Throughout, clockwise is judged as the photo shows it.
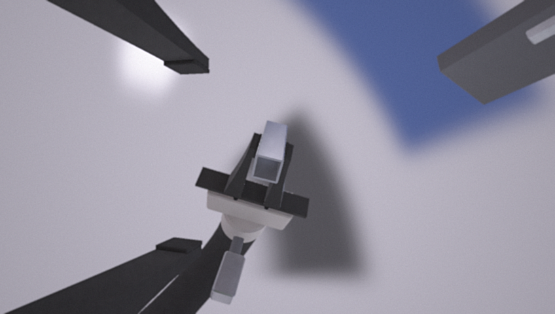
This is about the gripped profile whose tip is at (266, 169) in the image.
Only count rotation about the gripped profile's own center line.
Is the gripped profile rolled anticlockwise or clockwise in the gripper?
anticlockwise
